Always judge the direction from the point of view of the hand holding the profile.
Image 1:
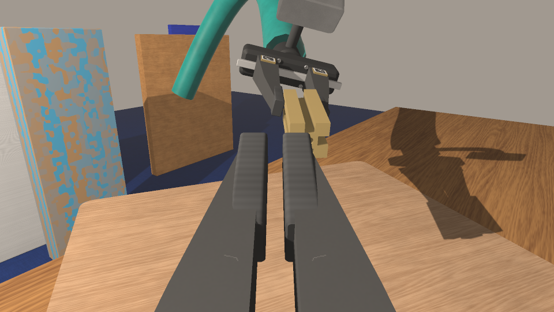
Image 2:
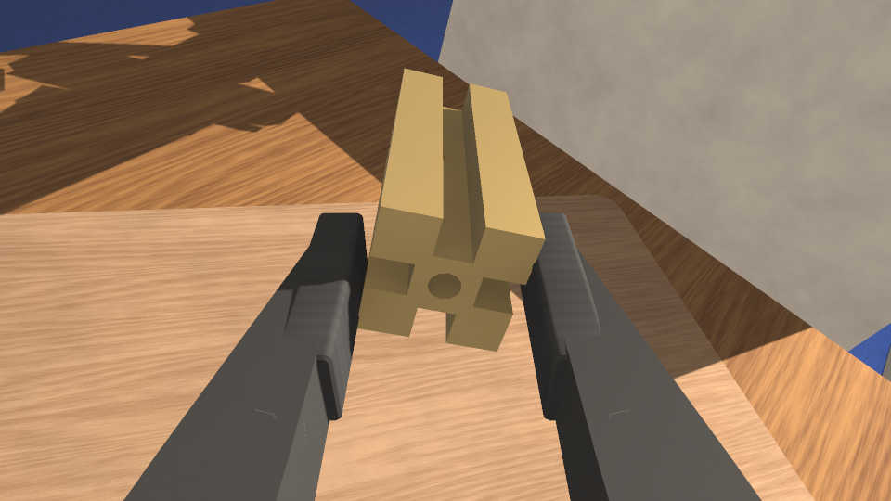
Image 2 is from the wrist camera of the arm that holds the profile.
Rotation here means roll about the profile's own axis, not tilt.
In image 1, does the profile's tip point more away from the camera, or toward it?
Toward
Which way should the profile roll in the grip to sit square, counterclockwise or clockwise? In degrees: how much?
13° counterclockwise
